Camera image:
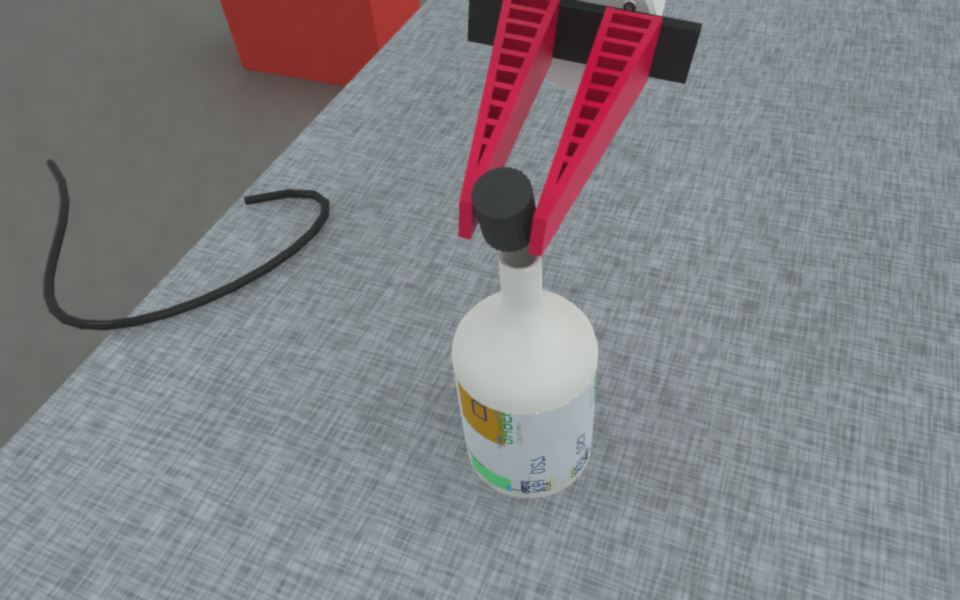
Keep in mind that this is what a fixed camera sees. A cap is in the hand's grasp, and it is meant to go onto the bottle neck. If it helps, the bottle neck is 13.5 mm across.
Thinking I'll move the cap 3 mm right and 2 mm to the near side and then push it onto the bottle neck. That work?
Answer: Not yet. Tilt the cap's rear end 6° right and 17° to the far side, pivoting on its lower end. Then make that move, and slide it straight on.
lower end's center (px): (510, 227)
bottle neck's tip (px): (519, 255)
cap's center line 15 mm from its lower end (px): (503, 200)
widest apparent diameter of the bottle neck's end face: 43 px
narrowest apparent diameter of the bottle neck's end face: 30 px
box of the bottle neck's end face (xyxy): [498, 241, 541, 270]
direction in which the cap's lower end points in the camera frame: [0.17, 0.43, 0.89]
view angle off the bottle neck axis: 46°
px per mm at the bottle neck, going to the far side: 2.2
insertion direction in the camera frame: [0.07, 0.67, 0.74]
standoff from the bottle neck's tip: 10 mm
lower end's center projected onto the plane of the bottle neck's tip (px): (511, 251)
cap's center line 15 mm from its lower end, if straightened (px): (508, 188)
